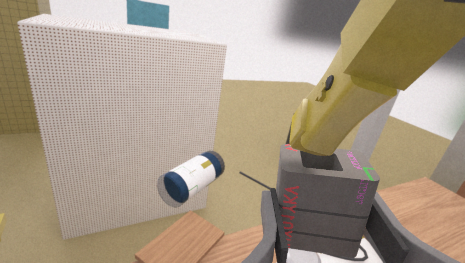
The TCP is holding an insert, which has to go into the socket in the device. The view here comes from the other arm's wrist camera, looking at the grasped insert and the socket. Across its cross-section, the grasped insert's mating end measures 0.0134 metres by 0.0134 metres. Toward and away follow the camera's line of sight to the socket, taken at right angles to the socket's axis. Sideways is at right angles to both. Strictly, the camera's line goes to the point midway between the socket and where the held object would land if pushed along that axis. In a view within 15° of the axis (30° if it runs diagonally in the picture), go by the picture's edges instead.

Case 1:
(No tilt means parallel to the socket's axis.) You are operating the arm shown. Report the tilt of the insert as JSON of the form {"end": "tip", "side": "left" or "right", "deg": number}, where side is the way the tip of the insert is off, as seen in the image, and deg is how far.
{"end": "tip", "side": "left", "deg": 19.7}
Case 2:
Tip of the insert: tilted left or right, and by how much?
Left by 19.7°
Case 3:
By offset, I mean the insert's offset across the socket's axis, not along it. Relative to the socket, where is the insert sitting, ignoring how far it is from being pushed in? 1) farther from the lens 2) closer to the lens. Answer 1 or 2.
2
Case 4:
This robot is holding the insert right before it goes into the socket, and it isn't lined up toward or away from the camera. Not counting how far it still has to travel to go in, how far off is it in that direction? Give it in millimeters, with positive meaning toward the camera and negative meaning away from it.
+3 mm
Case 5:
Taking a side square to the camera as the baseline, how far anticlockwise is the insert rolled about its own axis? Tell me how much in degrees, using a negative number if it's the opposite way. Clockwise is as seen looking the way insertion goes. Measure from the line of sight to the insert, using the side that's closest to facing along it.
26.9
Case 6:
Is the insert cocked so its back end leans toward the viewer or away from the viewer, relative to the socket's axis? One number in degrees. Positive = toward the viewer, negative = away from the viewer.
29.0
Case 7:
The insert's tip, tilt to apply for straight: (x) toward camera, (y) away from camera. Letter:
x
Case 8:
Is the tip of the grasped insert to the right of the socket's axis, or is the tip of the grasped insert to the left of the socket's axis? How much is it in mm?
6 mm left
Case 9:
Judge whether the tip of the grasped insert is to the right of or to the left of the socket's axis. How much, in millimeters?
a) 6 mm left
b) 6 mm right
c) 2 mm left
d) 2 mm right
a
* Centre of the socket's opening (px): (320, 159)
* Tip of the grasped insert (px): (305, 140)
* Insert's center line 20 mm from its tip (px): (334, 104)
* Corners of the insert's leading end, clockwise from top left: (293, 125), (318, 133), (318, 155), (290, 147)
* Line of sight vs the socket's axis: 63.1°
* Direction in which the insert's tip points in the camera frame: [-0.17, 0.55, 0.82]
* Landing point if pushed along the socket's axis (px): (302, 160)
